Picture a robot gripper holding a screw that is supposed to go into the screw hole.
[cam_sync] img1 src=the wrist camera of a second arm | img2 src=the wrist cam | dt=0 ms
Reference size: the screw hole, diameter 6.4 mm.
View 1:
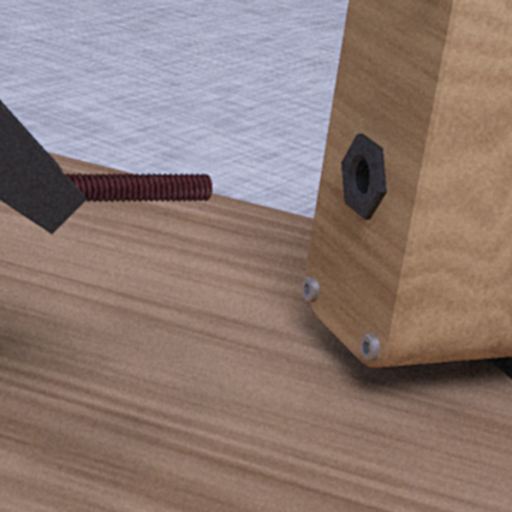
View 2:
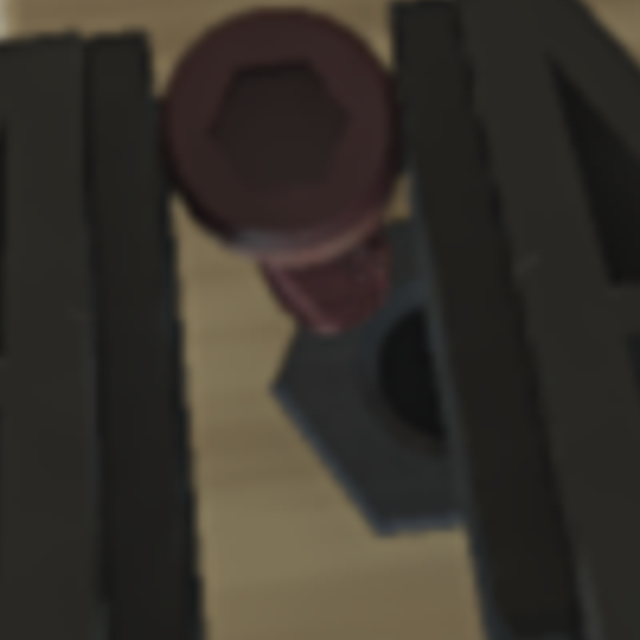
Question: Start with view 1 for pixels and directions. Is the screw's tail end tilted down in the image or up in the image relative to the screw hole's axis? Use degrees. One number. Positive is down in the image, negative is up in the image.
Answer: -1
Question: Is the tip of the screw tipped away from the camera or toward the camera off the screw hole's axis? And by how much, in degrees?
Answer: 2° away
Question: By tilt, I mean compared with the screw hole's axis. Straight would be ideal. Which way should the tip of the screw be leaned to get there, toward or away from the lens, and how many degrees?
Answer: Toward the lens, 2°
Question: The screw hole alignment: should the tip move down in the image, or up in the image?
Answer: Up
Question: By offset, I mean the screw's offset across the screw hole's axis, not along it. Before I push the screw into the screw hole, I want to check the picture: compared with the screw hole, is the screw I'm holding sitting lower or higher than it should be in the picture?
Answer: lower
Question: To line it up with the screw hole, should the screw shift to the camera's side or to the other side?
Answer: the other side
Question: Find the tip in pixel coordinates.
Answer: (207, 187)
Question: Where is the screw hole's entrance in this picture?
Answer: (359, 176)
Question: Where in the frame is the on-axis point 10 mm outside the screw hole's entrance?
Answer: (312, 177)
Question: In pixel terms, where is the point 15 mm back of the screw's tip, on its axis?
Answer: (128, 187)
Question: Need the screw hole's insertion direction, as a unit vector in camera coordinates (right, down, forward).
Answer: [0.90, -0.06, 0.44]
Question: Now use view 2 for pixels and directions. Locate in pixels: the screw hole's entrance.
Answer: (445, 366)
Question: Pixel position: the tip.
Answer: (329, 270)
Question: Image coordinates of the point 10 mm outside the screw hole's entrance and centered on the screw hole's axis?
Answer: (448, 334)
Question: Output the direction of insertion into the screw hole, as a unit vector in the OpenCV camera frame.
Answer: [0.08, 0.34, 0.94]
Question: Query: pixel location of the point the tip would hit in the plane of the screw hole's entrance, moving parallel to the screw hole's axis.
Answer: (339, 385)
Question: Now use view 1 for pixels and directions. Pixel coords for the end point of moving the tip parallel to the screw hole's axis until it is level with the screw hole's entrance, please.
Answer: (371, 184)
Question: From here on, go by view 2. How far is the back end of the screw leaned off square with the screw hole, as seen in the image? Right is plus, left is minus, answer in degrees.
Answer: -2°
